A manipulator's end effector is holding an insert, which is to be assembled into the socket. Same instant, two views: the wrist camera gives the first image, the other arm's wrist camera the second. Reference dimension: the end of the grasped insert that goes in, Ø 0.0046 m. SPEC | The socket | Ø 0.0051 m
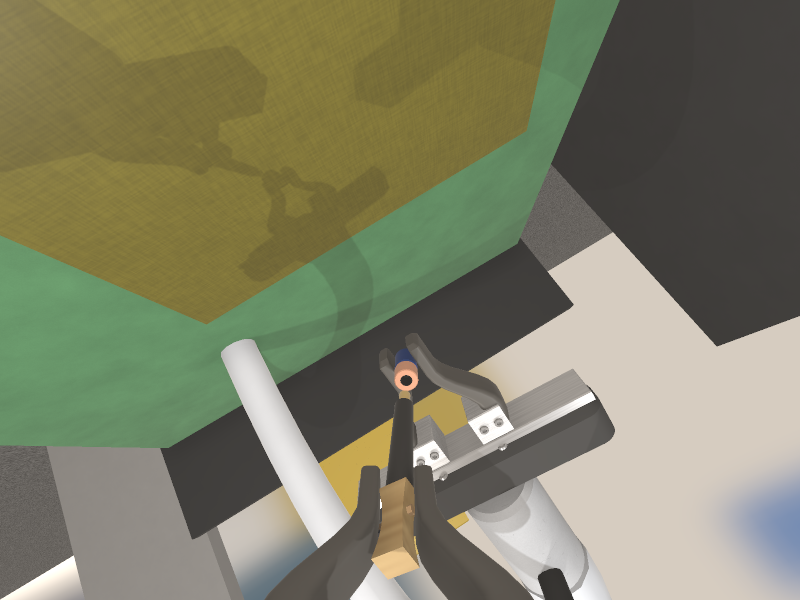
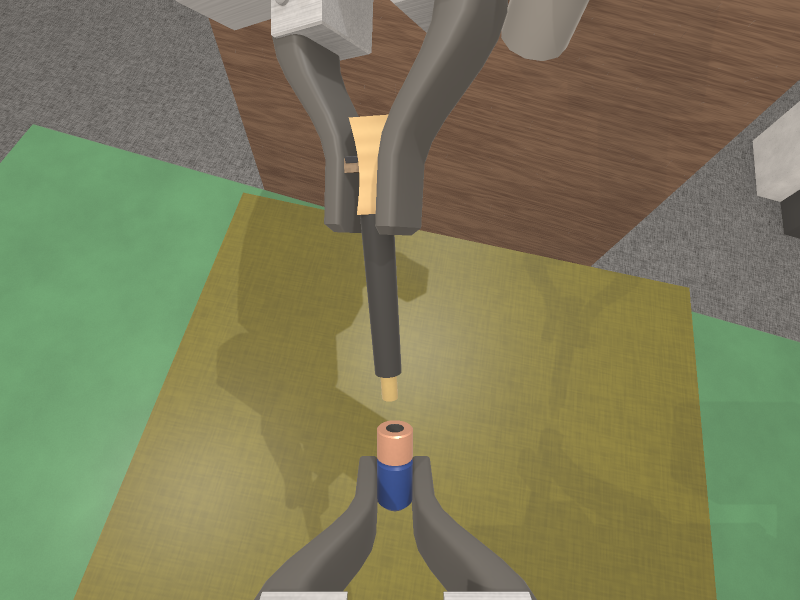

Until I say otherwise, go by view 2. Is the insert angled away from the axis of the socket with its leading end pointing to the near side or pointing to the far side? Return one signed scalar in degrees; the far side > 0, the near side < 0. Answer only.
+2

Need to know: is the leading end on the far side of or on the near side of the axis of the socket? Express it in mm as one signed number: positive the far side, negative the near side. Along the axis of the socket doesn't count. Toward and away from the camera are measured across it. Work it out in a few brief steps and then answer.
View 2: leading end at (390, 398), socket at (394, 428)
View 1: leading end at (404, 394), socket at (406, 380)
Let g be the gap along the axis, d the offset away from view 2's camera, and s the offset to the right in view 2
s ≈ -1.4 mm
In view 2 it looks 8.1 mm out along the axis: 0.89 g + 0.46 d = 8.1
In view 1 it looks 5.8 mm out along the axis: 0.47 g - 0.76 d - 0.46 s = 5.8
Solving: g = 9.6 mm, d = -0.9 mm
Answer: -0.9

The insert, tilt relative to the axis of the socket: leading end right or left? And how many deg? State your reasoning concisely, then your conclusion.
Leading end at (390, 398)
50 mm back along its center line: (377, 218)
If it were straight, that would be at (390, 218)
The difference has a component of 13.1 px left
At about 3.84 px/mm, that's 13.1 / 3.84 = 3.4 mm
Its back end leans asin(3.4 / 50) = 4° that way, so its leading end points right
Answer: right, 4 deg
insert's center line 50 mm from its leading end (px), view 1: (399, 488)
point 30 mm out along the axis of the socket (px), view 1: (406, 419)
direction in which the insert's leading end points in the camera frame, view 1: [0.06, -0.35, 0.93]
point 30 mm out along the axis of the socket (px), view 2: (395, 326)
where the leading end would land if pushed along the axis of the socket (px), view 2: (390, 429)
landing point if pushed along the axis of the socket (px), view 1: (404, 383)
